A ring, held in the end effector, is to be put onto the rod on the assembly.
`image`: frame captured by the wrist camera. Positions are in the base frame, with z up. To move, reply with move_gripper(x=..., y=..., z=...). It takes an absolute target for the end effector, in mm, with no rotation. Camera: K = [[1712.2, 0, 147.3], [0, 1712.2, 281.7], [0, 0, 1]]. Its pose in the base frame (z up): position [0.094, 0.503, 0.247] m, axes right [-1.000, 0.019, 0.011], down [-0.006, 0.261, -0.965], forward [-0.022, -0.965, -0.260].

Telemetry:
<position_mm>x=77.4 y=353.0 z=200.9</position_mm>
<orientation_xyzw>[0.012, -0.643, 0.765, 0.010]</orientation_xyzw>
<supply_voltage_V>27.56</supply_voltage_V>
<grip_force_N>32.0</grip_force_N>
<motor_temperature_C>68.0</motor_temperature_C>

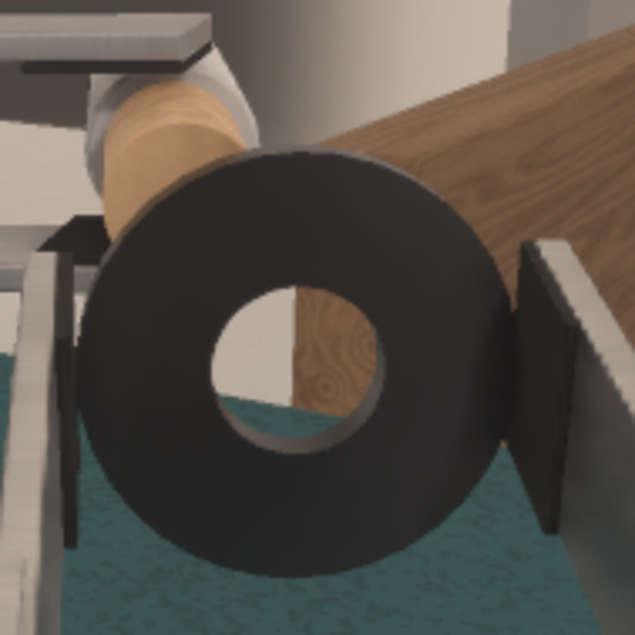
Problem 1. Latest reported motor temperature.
68.0 C
